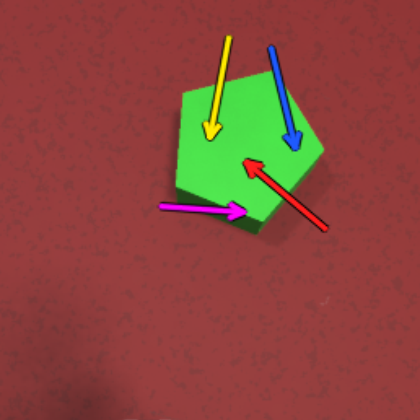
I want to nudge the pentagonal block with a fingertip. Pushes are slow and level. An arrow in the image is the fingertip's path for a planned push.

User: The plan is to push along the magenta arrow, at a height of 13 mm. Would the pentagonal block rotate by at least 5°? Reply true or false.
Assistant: true

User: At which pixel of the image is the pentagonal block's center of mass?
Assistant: [241, 154]

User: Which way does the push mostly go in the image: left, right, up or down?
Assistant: right

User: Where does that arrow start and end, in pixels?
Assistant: From [161, 206] to [243, 212]
